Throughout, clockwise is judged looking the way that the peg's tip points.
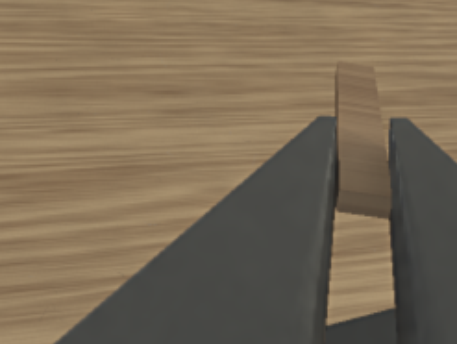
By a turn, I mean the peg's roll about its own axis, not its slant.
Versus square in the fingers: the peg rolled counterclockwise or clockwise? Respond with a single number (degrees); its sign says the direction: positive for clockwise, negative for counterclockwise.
9
